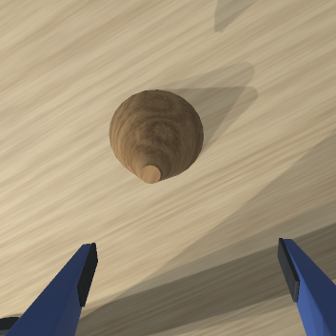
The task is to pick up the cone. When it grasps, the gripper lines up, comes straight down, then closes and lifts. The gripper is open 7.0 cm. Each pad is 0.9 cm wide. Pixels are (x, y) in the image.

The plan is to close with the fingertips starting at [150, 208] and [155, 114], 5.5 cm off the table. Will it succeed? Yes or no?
Yes
